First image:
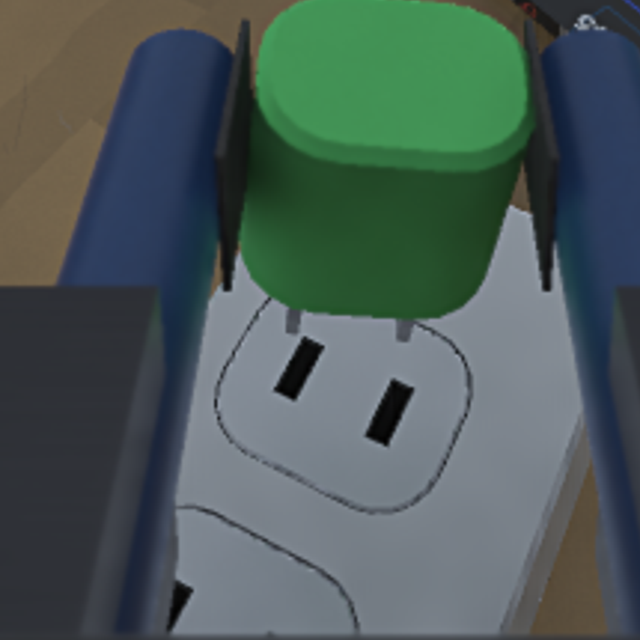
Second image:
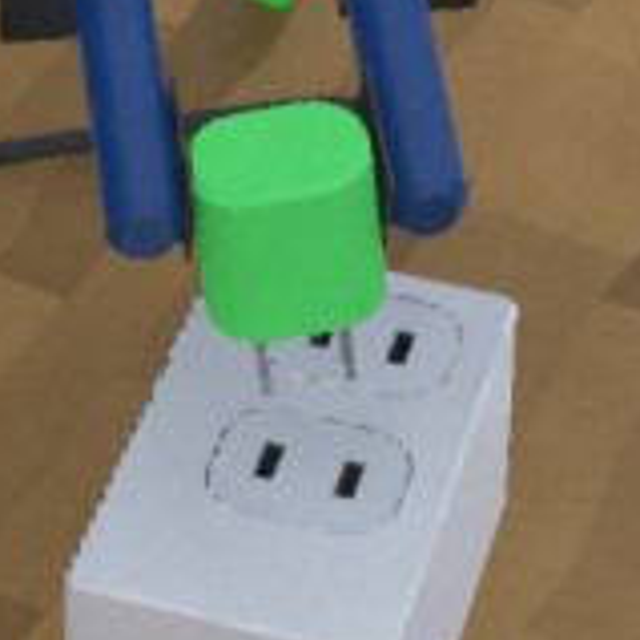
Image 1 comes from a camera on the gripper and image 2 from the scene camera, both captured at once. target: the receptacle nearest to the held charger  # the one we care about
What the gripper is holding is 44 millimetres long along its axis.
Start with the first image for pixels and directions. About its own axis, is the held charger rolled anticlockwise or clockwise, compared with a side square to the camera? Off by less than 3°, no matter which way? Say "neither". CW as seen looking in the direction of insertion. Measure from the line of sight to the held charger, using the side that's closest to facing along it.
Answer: anticlockwise
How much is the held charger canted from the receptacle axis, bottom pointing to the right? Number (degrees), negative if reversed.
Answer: -8
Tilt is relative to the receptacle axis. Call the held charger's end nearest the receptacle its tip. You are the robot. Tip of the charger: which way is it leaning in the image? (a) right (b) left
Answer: b
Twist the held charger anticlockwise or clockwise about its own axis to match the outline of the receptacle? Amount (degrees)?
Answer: clockwise, 26°
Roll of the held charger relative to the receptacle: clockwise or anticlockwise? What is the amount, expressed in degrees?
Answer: anticlockwise, 26°
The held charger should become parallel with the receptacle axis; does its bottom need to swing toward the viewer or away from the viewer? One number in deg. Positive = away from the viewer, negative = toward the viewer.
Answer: 1
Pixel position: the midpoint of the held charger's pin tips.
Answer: (347, 313)
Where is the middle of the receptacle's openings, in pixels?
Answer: (344, 390)
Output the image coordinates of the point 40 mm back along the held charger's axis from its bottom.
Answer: (393, 96)
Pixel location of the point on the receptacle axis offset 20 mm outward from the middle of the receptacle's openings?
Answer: (340, 307)
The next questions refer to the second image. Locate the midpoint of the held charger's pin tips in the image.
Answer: (306, 375)
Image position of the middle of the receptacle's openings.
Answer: (309, 470)
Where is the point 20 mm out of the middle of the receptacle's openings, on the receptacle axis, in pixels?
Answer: (312, 368)
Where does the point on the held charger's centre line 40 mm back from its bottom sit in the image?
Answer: (278, 170)
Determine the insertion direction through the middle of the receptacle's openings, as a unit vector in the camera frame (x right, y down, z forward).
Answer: [0.01, 0.88, 0.47]
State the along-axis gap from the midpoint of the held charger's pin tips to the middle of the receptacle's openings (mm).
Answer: 18.7 mm
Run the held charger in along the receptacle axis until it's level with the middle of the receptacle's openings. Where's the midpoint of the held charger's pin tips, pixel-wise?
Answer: (303, 470)
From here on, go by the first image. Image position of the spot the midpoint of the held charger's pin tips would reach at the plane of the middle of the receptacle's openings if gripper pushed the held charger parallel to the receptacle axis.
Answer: (350, 390)
